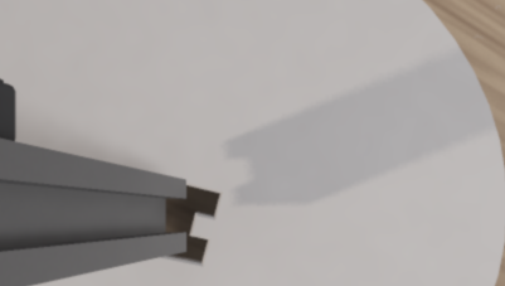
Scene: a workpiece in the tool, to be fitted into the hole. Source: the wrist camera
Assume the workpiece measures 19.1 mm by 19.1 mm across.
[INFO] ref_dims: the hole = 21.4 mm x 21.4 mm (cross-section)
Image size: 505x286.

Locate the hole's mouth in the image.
(170, 219)
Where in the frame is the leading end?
(146, 215)
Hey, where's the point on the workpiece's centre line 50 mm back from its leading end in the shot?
(34, 215)
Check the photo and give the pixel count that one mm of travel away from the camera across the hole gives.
3.9
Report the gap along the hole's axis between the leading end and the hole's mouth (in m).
0.013 m
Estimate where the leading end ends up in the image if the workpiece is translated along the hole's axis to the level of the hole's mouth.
(162, 212)
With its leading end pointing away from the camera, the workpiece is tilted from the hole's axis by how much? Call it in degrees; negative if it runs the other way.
0
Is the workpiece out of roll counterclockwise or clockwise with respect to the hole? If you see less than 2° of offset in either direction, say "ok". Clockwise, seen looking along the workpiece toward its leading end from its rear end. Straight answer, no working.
Counterclockwise
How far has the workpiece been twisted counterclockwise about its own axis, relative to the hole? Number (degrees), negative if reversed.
14
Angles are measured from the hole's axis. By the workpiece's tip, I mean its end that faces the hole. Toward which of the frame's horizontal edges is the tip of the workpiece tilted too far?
Toward the bottom edge
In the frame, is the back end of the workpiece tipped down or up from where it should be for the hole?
up
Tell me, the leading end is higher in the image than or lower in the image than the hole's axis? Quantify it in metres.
Higher, 0.003 m
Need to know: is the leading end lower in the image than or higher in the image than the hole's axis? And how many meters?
Higher, 0.003 m
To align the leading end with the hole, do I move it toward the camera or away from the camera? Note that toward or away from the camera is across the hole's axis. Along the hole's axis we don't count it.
Toward
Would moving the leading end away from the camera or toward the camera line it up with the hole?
Toward
